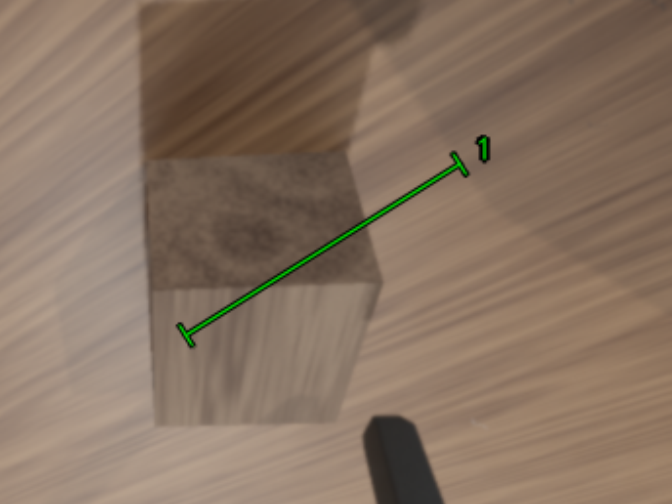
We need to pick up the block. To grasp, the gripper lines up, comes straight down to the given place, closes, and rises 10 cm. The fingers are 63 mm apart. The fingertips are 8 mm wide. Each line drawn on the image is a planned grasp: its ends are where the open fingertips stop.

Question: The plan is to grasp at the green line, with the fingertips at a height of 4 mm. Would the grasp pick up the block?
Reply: No
